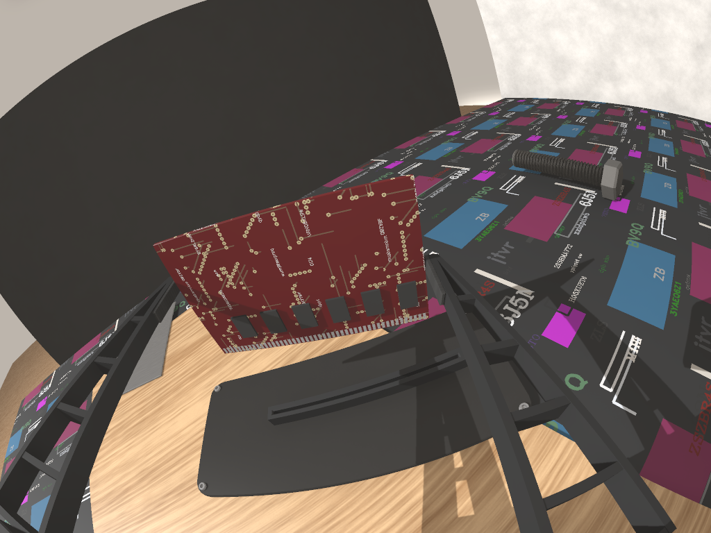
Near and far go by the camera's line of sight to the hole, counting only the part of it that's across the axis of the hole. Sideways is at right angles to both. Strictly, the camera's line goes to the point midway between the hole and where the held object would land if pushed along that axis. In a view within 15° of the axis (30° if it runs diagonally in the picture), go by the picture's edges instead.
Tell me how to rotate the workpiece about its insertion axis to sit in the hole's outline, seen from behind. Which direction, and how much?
Counterclockwise, 6 degrees
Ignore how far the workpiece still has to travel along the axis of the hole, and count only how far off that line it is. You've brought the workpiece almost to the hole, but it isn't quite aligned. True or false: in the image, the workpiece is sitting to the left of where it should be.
True
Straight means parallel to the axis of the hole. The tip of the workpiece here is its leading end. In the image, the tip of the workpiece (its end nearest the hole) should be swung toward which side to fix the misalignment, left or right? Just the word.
right
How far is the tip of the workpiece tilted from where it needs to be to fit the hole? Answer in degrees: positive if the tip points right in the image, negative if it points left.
-5°
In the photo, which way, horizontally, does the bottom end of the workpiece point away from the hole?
Left
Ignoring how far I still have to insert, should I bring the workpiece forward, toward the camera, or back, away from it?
I should bring it forward.
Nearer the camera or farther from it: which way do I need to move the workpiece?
Nearer the camera.
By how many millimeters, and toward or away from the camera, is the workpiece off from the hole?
13 mm away from the camera.
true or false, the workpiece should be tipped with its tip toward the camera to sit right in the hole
true
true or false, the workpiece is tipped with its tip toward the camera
false
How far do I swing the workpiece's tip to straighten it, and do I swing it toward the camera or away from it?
3°, toward the camera
